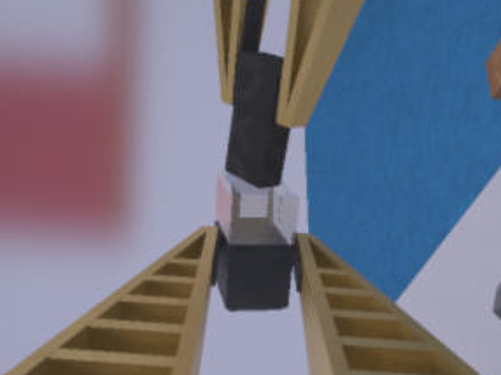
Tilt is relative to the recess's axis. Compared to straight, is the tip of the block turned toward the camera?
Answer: No

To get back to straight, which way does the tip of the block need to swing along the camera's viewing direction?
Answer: Toward the camera

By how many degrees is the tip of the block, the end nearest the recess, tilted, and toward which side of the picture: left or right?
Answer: 5° to the left

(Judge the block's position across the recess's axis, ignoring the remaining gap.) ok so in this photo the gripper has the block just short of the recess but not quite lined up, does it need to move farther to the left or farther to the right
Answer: farther to the right

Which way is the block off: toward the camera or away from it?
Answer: Toward the camera, 4 mm.

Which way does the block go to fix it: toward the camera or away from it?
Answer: Away from the camera, 4 mm.

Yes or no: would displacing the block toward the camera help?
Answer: No
